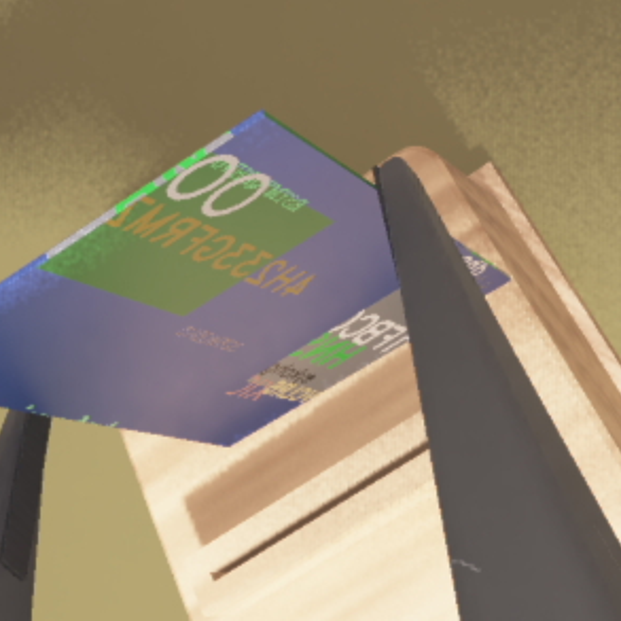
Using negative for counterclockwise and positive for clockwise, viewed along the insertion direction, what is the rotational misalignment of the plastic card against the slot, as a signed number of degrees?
+1.7°
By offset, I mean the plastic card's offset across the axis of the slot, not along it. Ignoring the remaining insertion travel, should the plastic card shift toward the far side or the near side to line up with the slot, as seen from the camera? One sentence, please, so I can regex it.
It should shift toward the far side.
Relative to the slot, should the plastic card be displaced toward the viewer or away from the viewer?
Away from the viewer
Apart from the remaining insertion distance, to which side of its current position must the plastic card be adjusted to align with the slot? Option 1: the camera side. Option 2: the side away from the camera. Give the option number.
2
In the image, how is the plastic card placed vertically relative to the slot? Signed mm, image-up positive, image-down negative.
+20.2 mm
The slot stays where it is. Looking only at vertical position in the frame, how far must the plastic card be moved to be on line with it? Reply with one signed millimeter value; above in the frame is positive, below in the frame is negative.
-20.2 mm
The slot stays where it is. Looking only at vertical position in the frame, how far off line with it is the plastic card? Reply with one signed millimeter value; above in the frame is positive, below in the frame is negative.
+20.2 mm
